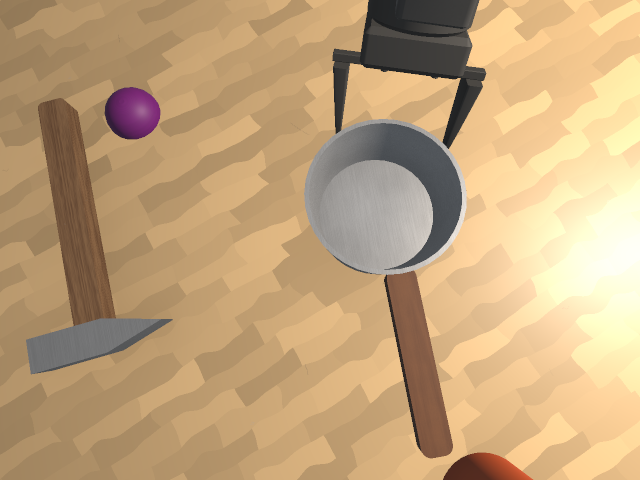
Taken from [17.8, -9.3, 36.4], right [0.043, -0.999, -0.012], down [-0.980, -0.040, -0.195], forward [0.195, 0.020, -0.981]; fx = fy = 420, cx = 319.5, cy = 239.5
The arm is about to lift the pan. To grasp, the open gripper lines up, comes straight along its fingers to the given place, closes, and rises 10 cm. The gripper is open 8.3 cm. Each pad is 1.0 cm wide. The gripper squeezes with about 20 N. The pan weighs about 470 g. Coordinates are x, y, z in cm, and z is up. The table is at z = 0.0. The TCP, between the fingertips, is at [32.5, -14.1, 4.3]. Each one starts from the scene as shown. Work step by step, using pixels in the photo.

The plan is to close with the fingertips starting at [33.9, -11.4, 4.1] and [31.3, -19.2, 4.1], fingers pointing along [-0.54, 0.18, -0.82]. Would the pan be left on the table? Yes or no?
Open fingertips: [357, 126] and [454, 159]
Their height above the table: 4.1 cm
Way in: clear.
The fingers overlap it by 1.9 cm from their tips.
They meet a corner or a slope.
That's too steep for friction to hold.
Answer: Yes

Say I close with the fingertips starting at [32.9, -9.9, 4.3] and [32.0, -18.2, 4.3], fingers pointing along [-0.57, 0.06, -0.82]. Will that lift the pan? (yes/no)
Open fingertips: [340, 135] and [441, 149]
Their height above the table: 4.3 cm
Way in: clear.
The fingers overlap it by 2.0 cm from their tips.
They meet a corner or a slope.
That's too steep for friction to hold.
Answer: no
